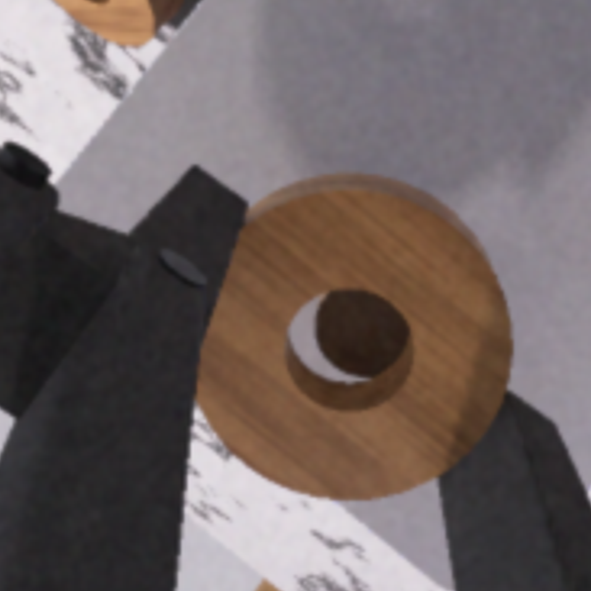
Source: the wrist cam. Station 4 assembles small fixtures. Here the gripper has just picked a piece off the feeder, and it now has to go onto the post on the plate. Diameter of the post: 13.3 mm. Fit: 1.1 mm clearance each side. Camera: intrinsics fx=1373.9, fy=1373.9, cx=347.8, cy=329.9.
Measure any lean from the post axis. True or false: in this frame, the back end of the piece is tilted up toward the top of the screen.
False
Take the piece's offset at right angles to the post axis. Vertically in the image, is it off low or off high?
High
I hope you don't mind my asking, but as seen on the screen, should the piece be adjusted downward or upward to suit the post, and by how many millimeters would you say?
Downward, 1.3 mm
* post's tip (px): (365, 327)
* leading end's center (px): (349, 324)
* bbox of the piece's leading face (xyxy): [195, 172, 502, 466]
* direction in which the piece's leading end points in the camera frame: [0.00, -0.30, 0.95]
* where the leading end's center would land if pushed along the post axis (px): (350, 317)
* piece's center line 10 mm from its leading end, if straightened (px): (346, 341)
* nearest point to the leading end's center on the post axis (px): (365, 334)
